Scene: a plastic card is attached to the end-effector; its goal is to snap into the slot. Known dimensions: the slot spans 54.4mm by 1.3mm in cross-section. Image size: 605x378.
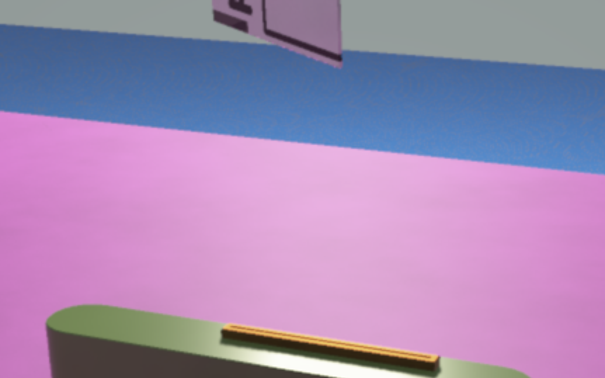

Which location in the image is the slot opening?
(327, 341)

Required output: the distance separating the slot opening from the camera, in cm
30.1 cm

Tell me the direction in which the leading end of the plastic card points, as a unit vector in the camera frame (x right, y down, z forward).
[0.03, 0.85, 0.53]

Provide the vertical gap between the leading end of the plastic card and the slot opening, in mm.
71.9 mm

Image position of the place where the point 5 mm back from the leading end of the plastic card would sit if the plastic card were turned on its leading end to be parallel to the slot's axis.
(273, 20)

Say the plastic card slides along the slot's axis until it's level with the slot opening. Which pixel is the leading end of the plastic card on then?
(277, 333)

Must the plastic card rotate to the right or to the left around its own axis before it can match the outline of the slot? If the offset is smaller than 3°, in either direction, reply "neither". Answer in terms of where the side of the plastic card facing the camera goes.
Right

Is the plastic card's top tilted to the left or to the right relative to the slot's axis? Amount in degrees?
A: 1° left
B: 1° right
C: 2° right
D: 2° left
D

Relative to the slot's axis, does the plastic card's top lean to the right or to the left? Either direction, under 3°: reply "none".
none

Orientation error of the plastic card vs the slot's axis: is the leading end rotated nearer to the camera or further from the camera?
Further

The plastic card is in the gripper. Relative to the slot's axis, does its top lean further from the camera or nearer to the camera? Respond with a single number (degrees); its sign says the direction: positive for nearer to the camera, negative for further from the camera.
+6

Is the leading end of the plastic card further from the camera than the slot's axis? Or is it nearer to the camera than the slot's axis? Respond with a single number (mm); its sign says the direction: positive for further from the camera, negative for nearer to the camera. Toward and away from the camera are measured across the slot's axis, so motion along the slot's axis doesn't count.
+5.1

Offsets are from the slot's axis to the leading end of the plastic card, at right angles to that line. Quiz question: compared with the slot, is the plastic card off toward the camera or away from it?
Away from it
